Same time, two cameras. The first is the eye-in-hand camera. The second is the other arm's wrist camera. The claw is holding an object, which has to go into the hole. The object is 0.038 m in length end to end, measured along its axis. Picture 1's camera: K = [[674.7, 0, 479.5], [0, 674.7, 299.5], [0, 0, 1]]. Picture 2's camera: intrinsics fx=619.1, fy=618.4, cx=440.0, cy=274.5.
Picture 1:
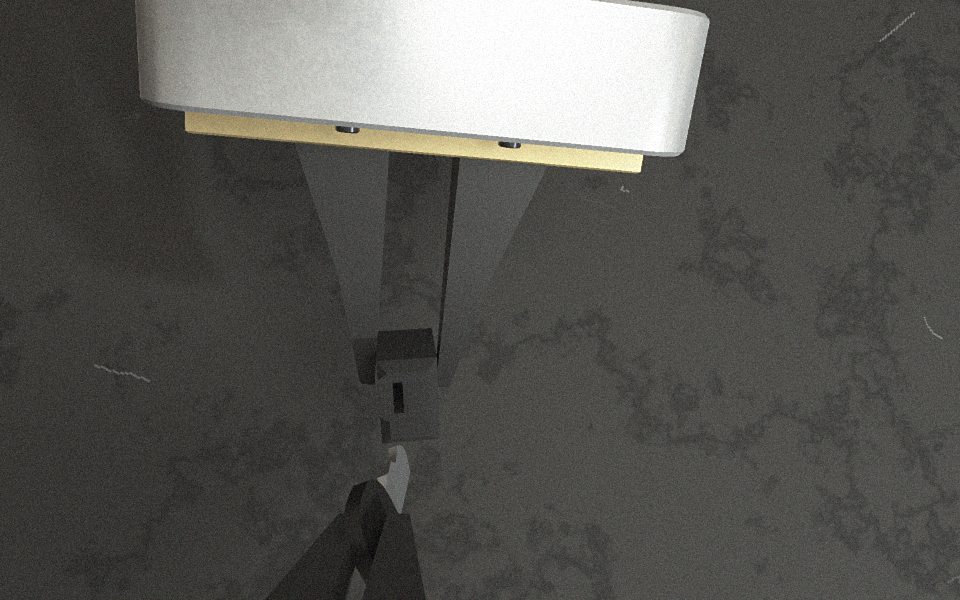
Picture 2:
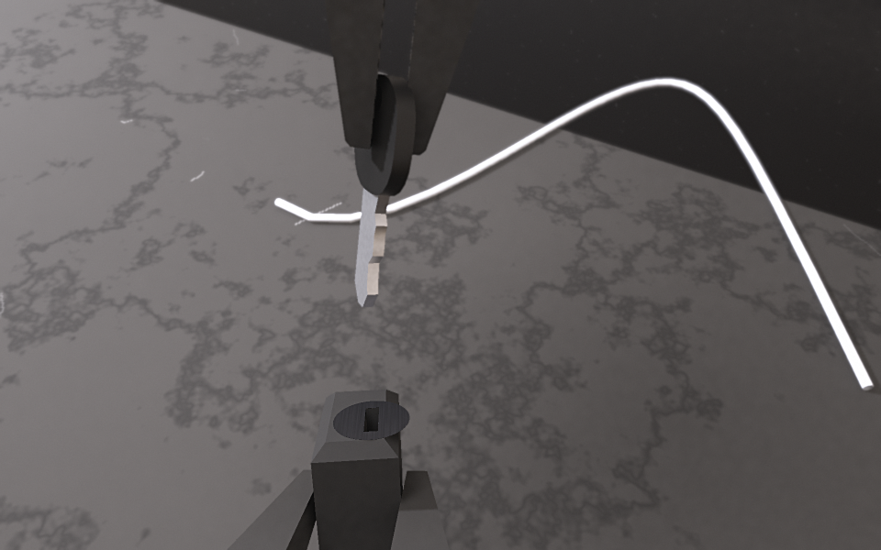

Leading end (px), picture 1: [400, 451]
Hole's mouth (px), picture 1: [398, 397]
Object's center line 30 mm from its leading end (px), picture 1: [377, 540]
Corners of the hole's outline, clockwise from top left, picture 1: [392, 382], [402, 382], [404, 412], [394, 413]
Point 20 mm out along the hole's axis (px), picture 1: [400, 441]
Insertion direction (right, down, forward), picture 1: [-0.14, -0.34, 0.93]
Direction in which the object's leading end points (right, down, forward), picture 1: [0.02, -0.30, 0.95]
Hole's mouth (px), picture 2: [371, 419]
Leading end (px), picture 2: [365, 304]
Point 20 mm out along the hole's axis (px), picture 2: [365, 316]
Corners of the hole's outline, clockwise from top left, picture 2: [365, 408], [379, 407], [377, 431], [363, 432]
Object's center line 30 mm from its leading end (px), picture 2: [383, 129]
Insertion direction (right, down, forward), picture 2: [0.02, 0.96, 0.29]
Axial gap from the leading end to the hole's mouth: 21.7 mm
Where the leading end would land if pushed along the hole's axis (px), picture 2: [372, 415]
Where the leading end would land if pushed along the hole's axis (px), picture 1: [398, 402]

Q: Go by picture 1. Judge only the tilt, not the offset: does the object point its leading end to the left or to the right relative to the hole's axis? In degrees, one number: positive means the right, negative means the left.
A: 9

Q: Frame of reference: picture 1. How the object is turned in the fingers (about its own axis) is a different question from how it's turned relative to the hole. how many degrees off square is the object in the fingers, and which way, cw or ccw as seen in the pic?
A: 22° ccw

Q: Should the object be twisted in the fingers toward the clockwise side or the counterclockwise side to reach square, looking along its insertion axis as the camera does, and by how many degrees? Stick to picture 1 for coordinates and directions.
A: the clockwise side, 22 degrees

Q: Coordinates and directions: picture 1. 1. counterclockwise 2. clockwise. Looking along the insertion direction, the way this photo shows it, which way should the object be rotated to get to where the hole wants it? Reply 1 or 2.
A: 2

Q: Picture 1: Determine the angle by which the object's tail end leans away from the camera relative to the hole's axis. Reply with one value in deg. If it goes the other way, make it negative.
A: -3

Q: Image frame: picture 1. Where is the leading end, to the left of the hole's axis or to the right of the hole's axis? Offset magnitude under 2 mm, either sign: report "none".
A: none

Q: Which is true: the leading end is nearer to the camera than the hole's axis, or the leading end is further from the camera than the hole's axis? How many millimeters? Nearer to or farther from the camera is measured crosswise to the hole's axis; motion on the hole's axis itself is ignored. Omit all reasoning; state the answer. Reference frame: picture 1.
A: Further, 1.4 mm

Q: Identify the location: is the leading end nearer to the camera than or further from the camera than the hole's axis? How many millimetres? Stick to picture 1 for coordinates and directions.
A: Further, 1.4 mm
